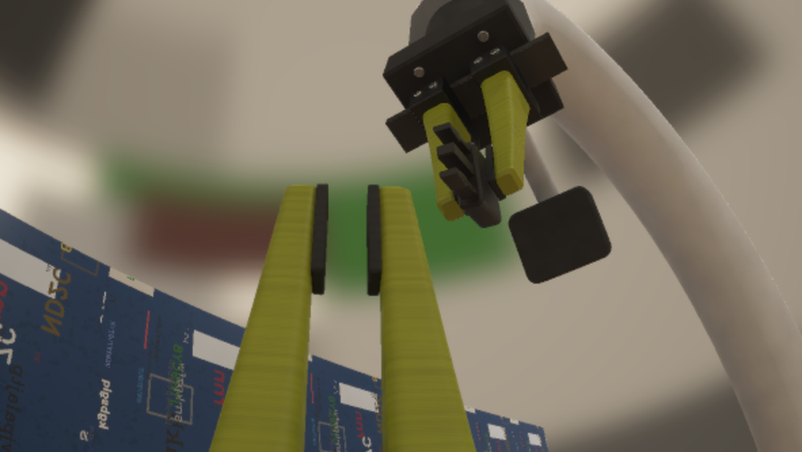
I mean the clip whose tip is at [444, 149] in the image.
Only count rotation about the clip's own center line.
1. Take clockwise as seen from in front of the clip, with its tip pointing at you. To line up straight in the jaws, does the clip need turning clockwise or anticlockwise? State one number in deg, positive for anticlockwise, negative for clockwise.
+8
